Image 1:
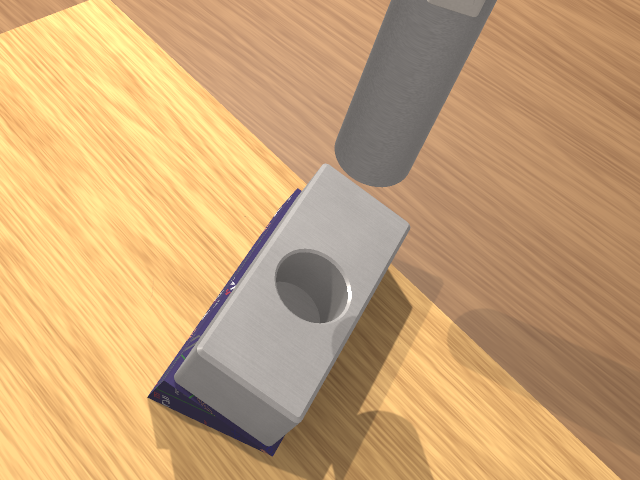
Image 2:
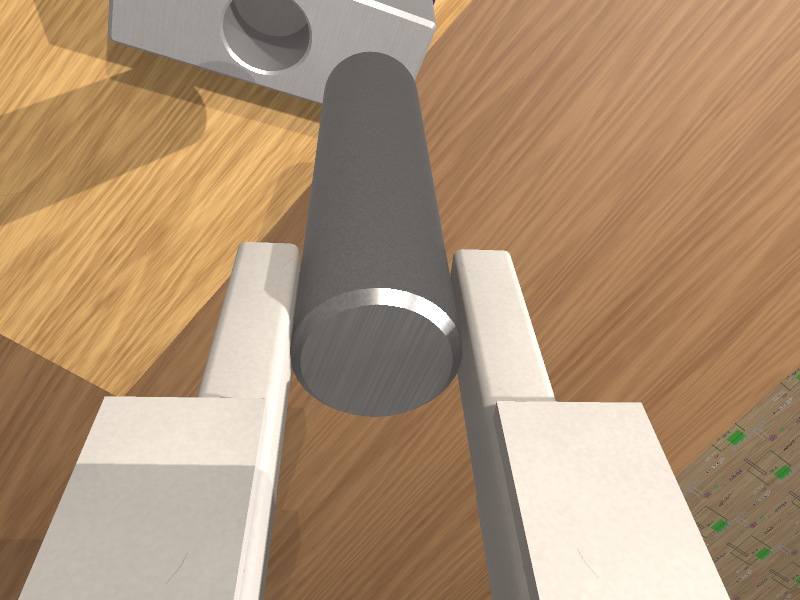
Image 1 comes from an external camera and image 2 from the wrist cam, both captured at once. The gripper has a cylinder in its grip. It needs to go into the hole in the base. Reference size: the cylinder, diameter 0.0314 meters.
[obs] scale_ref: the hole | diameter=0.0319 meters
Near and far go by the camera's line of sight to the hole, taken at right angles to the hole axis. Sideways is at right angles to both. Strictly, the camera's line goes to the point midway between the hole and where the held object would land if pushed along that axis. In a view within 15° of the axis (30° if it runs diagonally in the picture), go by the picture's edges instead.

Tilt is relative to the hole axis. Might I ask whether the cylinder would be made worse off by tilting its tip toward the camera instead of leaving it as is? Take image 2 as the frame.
No
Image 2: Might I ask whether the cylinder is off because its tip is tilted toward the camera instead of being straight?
No
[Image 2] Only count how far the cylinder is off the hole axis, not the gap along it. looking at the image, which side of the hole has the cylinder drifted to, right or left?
right
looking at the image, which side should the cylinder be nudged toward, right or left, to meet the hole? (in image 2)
left
